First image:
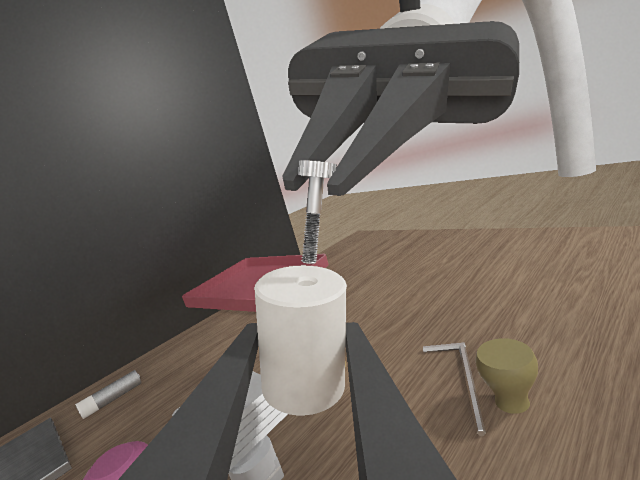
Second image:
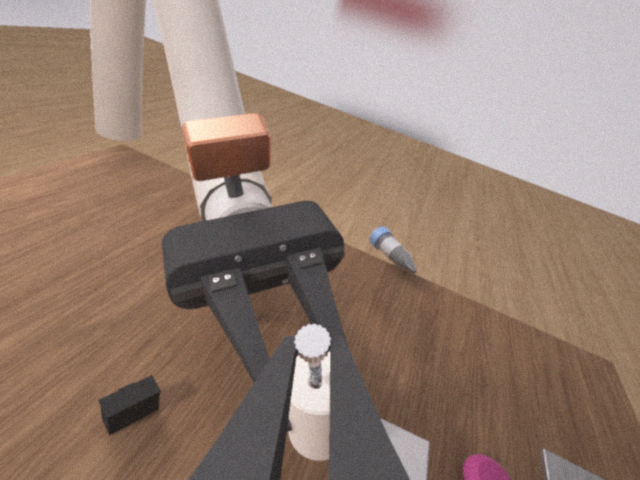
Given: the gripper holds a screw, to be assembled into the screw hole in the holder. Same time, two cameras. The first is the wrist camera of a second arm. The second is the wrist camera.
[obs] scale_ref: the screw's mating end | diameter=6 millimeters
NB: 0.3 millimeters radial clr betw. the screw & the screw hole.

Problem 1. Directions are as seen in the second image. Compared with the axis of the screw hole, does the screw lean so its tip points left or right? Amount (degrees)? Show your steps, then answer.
Tip at [316, 378]
30 mm back along its center line: [313, 350]
If it were straight, that would be at [315, 337]
The difference has a component of 2.5 px left
At about 2.37 px/mm, that's 2.5 / 2.37 = 1.1 mm
Its back end leans asin(1.1 / 30) = 2° that way, so its tip points right
=> 2° right
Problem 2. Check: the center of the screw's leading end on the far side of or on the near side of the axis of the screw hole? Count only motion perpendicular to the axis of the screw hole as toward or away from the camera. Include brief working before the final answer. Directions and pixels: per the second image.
The second image: tip at [316, 378], screw hole at [316, 381]
The first image: tip at [308, 262], screw hole at [306, 281]
Let g be the gap along the axis, d the offset away from the second image's camera, and s the offset to the right in the second image
s ≈ 0.0 mm
In the second image it looks 1.5 mm out along the axis: 0.53 g + 0.85 d = 1.5
In the first image it looks 7.5 mm out along the axis: 0.91 g - 0.39 d + 0.17 s = 7.5
Solving: g = 7.1 mm, d = -2.7 mm
=> near side
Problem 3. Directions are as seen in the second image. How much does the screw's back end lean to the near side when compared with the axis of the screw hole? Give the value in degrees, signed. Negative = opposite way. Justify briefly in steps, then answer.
If it were straight, the screw would be seen about 33° from end-on
It's seen about 21° from end-on
Its back end leans 33 - 21 = 12° to the near side, so its tip points to the far side
=> 12
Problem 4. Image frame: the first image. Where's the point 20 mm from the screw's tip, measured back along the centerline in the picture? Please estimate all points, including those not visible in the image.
[313, 211]
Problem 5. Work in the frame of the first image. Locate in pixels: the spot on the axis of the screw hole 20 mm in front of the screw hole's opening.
[305, 232]
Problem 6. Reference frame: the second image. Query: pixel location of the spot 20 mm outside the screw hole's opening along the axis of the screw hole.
[316, 356]
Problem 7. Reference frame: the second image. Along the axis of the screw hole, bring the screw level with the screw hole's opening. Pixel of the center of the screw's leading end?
[316, 386]
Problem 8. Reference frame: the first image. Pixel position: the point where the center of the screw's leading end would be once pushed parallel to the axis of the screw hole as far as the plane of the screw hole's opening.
[309, 278]
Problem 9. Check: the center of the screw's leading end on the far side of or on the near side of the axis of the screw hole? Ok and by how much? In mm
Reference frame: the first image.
2.5 mm to the far side
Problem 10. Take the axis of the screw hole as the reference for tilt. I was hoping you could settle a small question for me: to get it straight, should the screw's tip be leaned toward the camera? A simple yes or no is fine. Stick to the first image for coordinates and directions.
No
